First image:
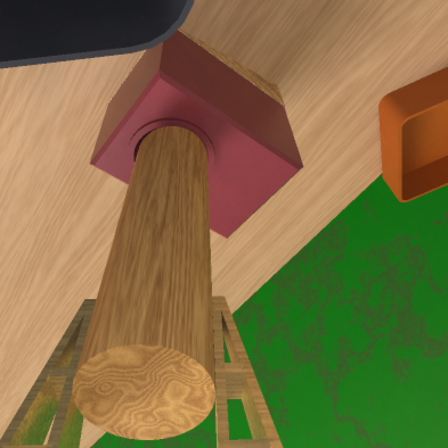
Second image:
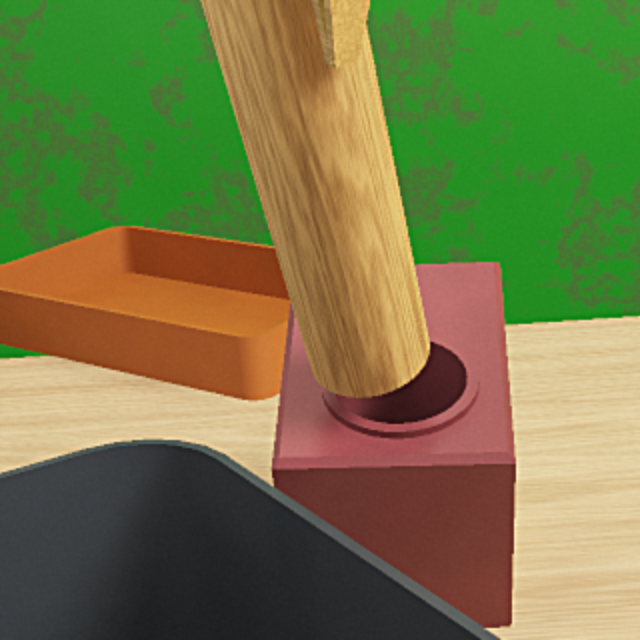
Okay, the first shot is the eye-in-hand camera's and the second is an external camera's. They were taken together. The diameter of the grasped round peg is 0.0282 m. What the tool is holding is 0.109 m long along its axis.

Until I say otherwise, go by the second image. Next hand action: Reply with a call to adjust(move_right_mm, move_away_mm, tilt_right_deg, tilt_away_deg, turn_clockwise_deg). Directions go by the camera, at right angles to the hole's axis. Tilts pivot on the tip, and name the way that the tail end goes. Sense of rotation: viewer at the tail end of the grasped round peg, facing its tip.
adjust(6.8, 2.9, 7, 5, 0)
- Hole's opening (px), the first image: (171, 158)
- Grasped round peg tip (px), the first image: (172, 158)
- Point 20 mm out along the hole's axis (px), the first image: (169, 186)
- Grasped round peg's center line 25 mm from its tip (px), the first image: (169, 188)
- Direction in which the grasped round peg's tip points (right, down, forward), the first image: [-0.01, -0.46, 0.89]
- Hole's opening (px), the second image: (400, 379)
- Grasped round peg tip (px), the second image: (369, 353)
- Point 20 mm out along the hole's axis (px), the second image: (396, 311)
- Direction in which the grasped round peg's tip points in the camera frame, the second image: [0.19, 0.64, 0.75]
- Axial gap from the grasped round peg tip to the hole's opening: 10.8 mm
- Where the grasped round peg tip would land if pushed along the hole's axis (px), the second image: (372, 388)
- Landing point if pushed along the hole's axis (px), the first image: (173, 144)
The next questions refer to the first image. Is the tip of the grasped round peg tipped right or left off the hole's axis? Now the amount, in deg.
1° right
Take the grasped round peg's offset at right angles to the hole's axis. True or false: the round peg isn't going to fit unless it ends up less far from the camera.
False
